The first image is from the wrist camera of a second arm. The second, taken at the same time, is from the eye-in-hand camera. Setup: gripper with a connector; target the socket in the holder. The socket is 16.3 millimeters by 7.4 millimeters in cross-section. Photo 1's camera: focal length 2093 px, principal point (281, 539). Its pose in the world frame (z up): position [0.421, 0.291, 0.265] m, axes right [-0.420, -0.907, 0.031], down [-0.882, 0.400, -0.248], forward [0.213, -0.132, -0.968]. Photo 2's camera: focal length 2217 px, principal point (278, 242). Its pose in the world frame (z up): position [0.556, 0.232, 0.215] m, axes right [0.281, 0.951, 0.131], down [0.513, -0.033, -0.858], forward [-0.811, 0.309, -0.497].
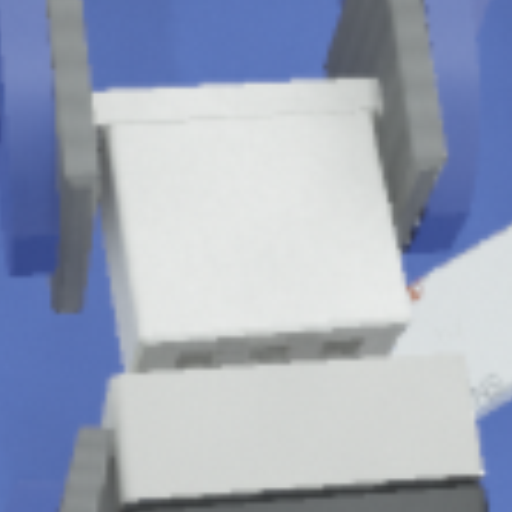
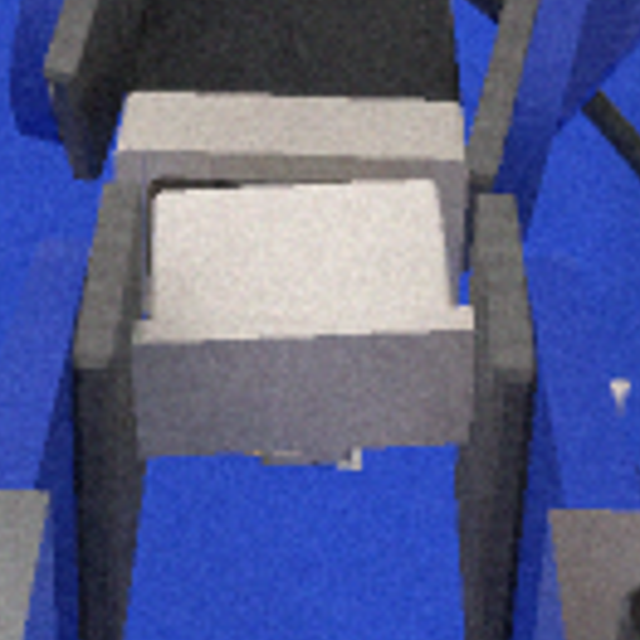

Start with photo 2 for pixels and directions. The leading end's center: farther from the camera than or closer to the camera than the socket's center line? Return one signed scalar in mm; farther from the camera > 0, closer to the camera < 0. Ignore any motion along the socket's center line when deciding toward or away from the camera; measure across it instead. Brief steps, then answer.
Photo 2: leading end at (297, 233), socket at (289, 237)
Photo 1: leading end at (268, 354), socket at (278, 397)
Let g be the gap along the axis, d the offset away from photo 2's camera, and s the offset to the right in photo 2
s ≈ 0.5 mm
In photo 2 it looks -0.2 mm out along the axis: 0.52 g + 0.86 d = -0.2
In photo 1 it looks 2.5 mm out along the axis: 0.94 g - 0.32 d + 0.05 s = 2.5
Solving: g = 2.1 mm, d = -1.5 mm
Answer: -1.5
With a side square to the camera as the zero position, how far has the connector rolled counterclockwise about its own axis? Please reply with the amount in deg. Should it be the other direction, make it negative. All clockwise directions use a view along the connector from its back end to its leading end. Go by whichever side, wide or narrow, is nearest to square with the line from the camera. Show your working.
Across its leading end, its midline runs from (158, 239) to (436, 227)
Square to the camera, that would run from (158, 239) to (436, 227)
So it's rolled about 0°
Answer: 0
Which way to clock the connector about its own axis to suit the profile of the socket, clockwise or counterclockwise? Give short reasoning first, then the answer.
Across its leading end, its midline runs from (158, 239) to (436, 227)
Matched to the socket, that would run from (157, 232) to (436, 234)
So it's rolled about 4° counterclockwise
Answer: Clockwise
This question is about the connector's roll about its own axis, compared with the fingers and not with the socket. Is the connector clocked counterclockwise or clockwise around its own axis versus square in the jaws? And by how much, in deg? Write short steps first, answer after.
Across its leading end, its midline runs from (158, 239) to (436, 227)
Square in the fingers, that would run from (157, 232) to (436, 234)
So it's rolled about 4° counterclockwise
Answer: Counterclockwise, 4 deg
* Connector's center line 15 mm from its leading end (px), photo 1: (226, 118)
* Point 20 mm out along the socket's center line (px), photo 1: (237, 81)
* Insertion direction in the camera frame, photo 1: [0.12, 0.96, -0.26]
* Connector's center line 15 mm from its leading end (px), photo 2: (304, 392)
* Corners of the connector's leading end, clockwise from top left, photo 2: (153, 188), (436, 176), (437, 276), (162, 288)
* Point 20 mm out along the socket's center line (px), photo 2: (279, 444)
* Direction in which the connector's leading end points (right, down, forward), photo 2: [-0.02, -0.54, 0.84]
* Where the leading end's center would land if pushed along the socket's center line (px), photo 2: (298, 214)
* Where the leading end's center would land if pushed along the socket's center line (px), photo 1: (273, 389)
